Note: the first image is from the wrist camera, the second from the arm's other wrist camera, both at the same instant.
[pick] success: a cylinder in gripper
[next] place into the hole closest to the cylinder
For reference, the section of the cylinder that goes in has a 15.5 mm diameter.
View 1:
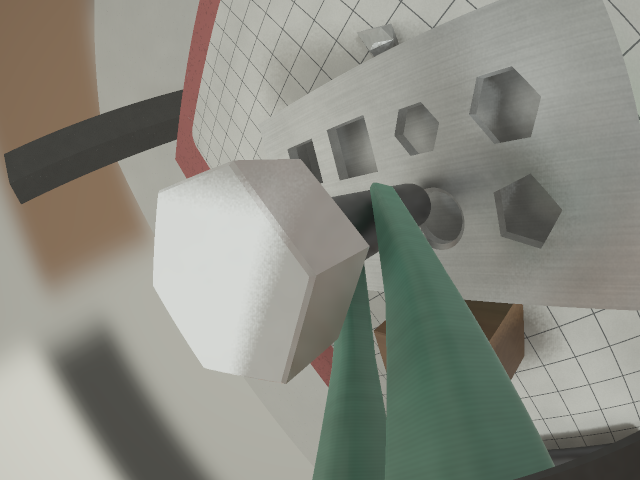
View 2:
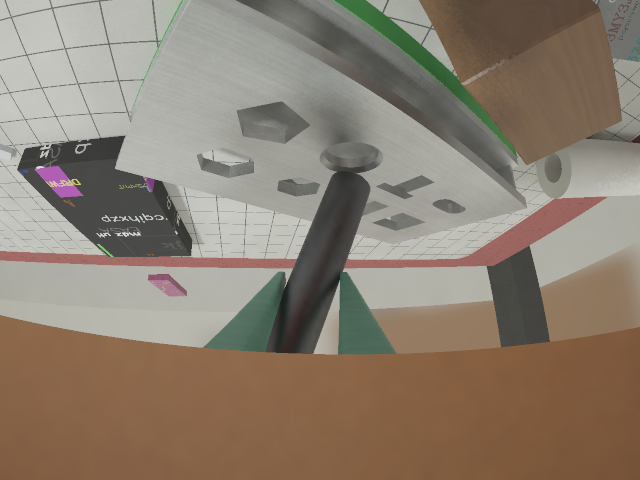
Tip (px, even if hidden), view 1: [410, 205]
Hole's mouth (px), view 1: [436, 219]
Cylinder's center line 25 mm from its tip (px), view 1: [386, 214]
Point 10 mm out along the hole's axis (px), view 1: [420, 226]
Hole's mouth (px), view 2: [351, 158]
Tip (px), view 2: [351, 182]
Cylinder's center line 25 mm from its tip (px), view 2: [329, 239]
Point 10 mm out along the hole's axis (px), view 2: [352, 184]
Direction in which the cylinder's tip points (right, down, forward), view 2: [0.33, -0.84, 0.42]
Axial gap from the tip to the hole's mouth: 4.9 mm
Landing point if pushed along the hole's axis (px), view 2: [351, 171]
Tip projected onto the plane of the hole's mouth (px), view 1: [418, 202]

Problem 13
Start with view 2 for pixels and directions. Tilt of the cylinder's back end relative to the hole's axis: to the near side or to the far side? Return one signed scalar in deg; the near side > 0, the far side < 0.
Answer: 12

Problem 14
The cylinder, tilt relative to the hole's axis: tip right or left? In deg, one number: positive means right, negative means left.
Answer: 18

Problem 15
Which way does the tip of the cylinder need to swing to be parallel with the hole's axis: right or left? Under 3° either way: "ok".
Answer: Left

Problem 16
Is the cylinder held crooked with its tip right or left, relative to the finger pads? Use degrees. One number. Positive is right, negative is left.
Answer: 18

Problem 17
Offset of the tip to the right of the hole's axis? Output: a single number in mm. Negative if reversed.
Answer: -0.2

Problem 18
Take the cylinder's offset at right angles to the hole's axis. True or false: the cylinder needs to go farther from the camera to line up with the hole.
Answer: False

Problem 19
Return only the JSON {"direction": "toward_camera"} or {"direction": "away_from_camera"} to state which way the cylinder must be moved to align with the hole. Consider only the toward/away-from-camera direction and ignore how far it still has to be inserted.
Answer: {"direction": "toward_camera"}
